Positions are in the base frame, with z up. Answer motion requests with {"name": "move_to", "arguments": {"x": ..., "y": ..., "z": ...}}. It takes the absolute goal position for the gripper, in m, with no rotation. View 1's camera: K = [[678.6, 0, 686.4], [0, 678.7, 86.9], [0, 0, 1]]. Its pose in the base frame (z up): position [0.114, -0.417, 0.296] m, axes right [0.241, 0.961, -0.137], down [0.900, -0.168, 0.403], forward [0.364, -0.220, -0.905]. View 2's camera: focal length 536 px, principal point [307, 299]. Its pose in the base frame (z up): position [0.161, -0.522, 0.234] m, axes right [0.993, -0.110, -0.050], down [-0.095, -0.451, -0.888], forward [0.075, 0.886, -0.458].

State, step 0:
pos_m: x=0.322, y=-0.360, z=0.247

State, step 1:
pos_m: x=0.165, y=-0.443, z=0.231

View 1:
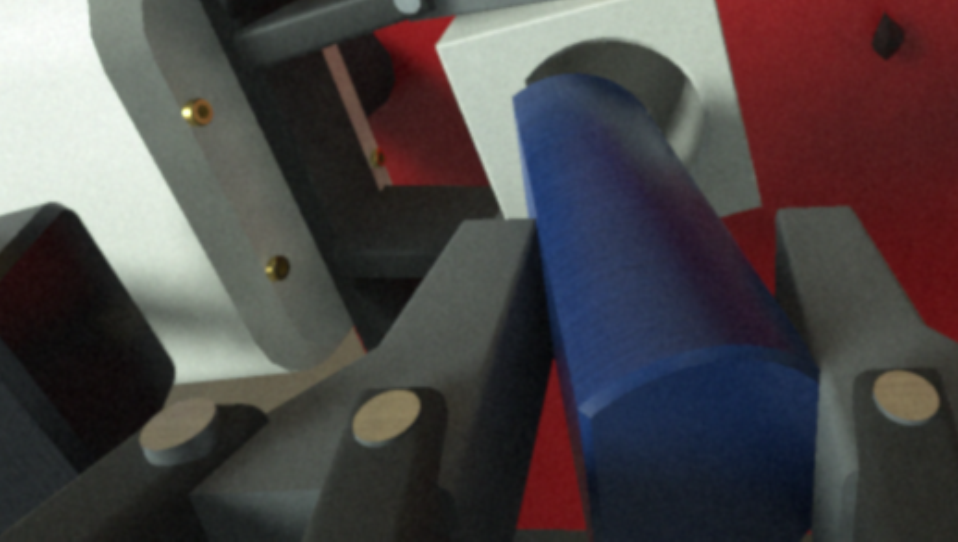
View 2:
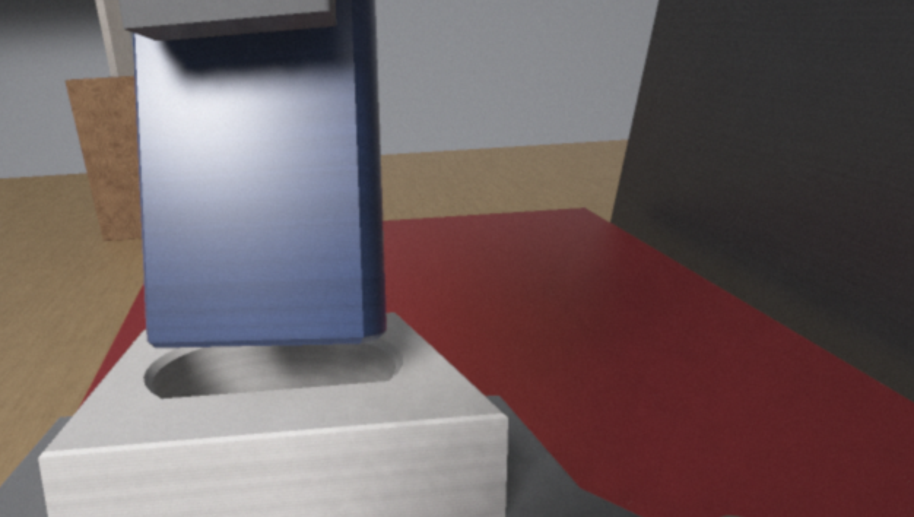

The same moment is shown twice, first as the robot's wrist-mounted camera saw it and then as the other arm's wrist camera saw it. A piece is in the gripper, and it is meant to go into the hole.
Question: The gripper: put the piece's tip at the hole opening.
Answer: {"name": "move_to", "arguments": {"x": 0.166, "y": -0.437, "z": 0.224}}
